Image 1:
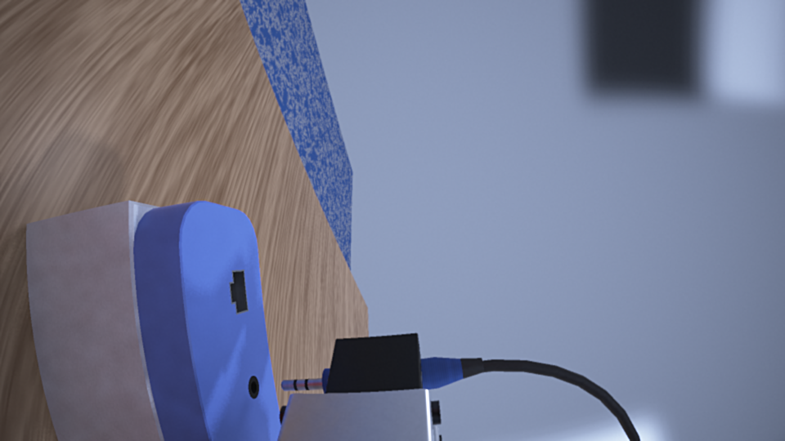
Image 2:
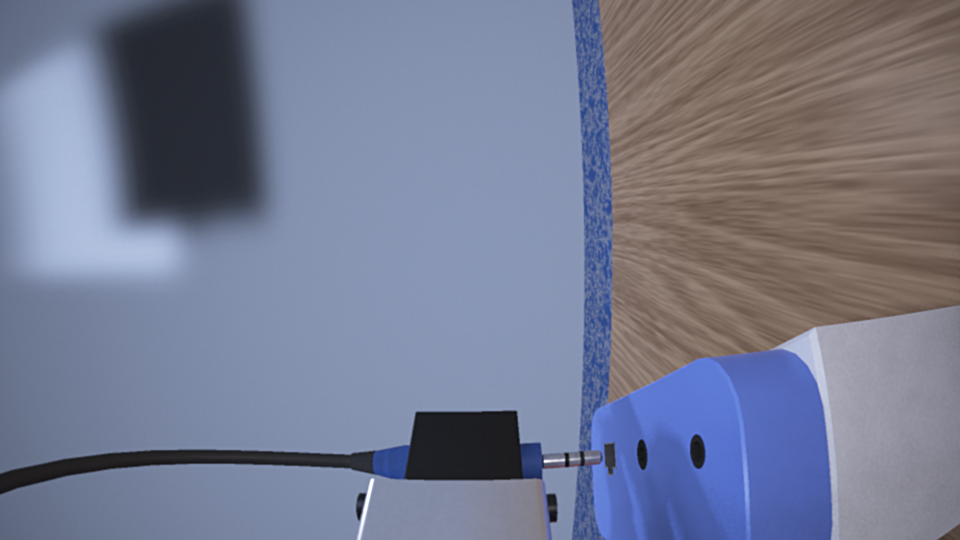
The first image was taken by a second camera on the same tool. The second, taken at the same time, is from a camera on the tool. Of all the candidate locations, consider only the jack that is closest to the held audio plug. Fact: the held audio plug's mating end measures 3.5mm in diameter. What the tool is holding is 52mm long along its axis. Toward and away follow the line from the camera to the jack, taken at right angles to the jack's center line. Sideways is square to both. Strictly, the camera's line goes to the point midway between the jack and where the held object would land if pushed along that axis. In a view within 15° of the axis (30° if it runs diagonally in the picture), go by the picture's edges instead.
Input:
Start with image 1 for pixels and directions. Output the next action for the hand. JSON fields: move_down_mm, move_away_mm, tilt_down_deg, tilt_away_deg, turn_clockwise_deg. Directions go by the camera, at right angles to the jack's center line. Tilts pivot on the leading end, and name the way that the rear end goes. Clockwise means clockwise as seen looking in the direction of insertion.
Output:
{"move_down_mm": 0.9, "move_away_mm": -0.2, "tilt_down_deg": 2, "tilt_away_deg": 1, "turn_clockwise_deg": 0}
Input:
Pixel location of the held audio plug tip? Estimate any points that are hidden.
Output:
(282, 385)
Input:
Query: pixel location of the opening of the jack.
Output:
(253, 387)
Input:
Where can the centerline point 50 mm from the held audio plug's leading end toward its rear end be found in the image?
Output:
(452, 370)
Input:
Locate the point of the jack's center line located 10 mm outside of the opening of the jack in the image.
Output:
(283, 388)
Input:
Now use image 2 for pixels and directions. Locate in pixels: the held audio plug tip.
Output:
(601, 456)
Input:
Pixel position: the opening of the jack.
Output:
(642, 454)
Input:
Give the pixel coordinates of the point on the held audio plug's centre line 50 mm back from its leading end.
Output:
(386, 463)
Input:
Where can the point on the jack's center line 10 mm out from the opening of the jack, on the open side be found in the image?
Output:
(601, 459)
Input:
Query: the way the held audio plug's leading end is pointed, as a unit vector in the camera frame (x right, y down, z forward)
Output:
[1.00, -0.05, -0.05]
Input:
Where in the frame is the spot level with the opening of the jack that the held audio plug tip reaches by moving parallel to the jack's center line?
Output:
(641, 452)
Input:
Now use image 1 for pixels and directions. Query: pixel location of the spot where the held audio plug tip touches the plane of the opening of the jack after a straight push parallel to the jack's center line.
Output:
(254, 384)
